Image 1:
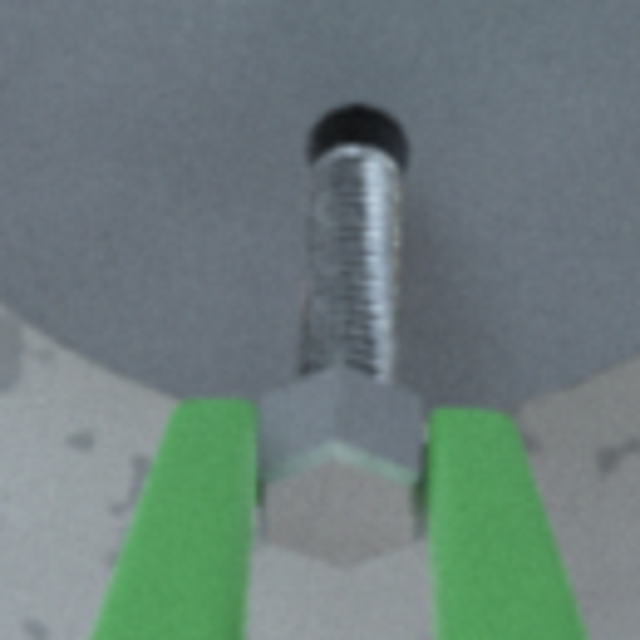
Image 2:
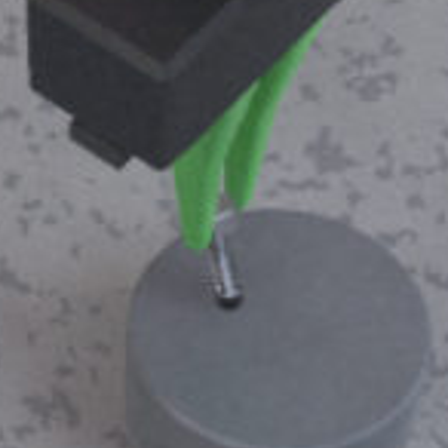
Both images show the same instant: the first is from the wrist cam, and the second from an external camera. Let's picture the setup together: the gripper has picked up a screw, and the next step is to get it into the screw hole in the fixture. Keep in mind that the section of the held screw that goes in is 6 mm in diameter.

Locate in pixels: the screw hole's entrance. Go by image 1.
[358, 151]

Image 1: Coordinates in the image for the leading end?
[355, 177]

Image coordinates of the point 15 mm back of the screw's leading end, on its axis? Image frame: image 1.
[346, 360]

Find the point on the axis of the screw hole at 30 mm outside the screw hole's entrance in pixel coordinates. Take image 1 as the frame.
[338, 429]

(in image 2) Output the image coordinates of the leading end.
[229, 289]

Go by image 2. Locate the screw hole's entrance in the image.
[228, 299]

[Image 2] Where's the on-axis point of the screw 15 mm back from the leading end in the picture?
[220, 240]

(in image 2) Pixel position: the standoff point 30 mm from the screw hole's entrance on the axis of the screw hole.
[238, 213]

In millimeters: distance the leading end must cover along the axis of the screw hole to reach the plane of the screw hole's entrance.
3 mm

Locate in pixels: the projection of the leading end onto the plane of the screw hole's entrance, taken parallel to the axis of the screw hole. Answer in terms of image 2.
[228, 298]

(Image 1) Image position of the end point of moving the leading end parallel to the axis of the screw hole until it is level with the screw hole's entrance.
[357, 152]

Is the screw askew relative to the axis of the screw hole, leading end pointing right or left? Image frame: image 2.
Right

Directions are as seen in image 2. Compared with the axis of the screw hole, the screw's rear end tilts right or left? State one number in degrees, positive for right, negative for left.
-13

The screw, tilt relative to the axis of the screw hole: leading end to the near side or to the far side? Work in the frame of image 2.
Near side
